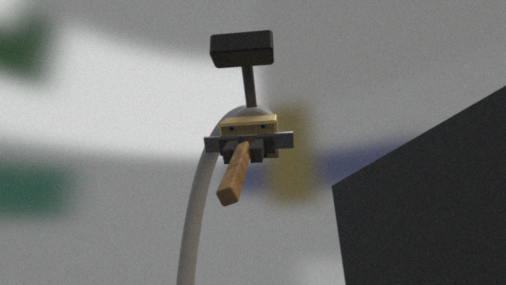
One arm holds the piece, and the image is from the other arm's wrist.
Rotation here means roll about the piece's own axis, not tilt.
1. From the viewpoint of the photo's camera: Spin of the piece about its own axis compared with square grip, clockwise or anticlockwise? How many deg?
Anticlockwise, 19°
